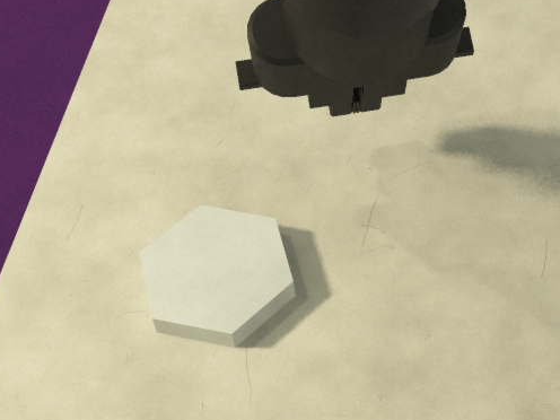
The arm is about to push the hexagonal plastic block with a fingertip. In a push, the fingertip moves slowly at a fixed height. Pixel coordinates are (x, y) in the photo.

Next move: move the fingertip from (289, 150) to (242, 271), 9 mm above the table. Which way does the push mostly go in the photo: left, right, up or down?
down

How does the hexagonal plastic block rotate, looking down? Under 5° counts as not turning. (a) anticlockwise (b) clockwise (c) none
b
